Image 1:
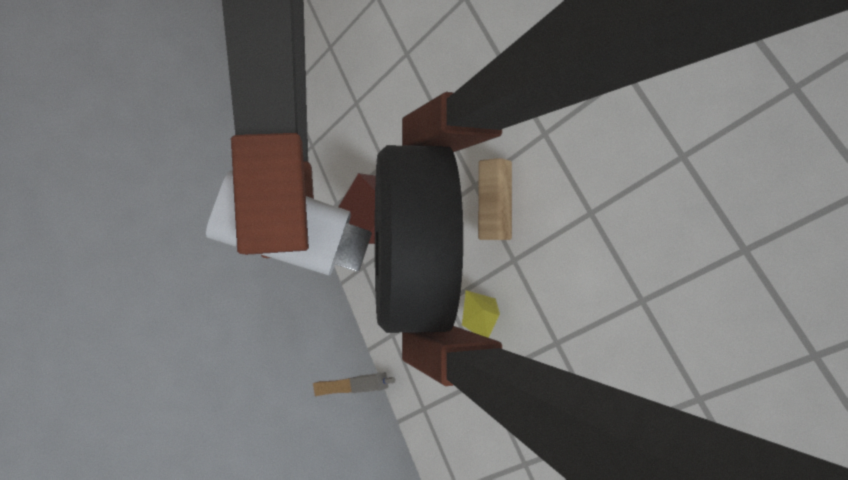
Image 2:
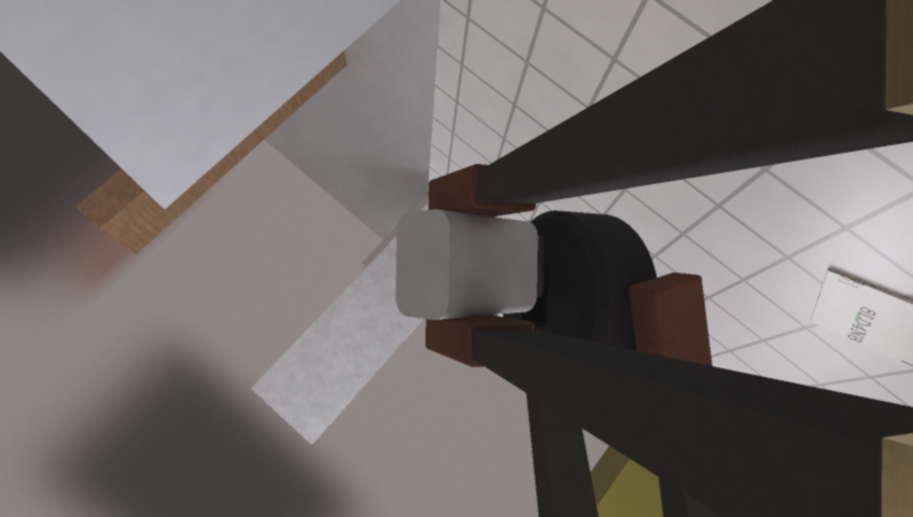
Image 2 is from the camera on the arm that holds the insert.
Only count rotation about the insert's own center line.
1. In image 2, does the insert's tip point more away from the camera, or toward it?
Away
